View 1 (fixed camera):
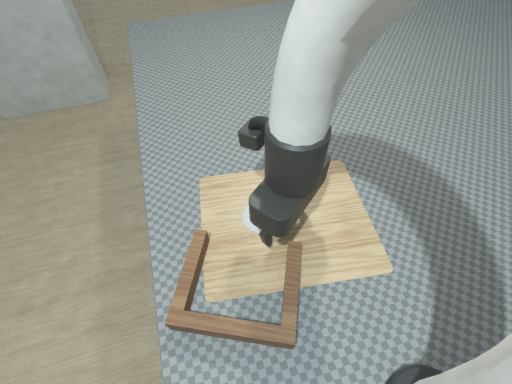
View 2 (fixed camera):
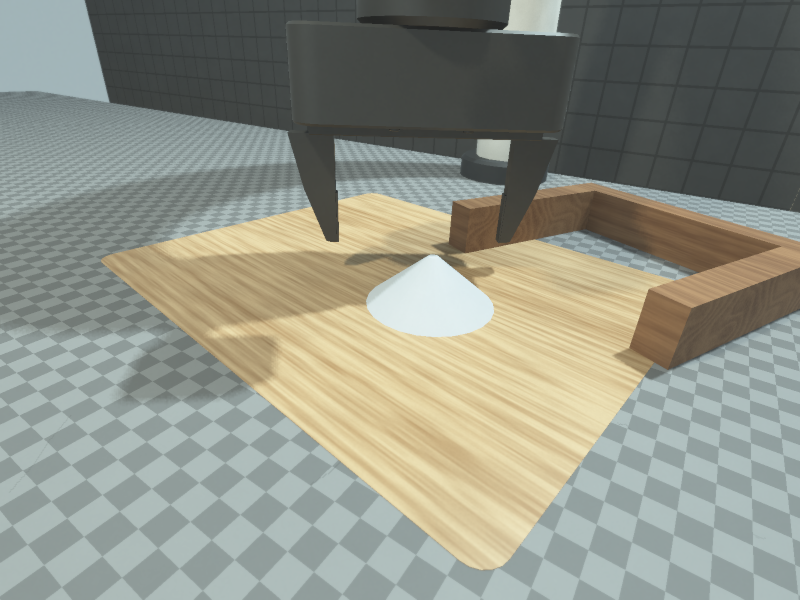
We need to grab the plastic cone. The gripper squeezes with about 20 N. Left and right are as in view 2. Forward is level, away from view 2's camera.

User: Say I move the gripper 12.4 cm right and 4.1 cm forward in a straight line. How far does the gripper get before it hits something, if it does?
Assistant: About 8.1 cm
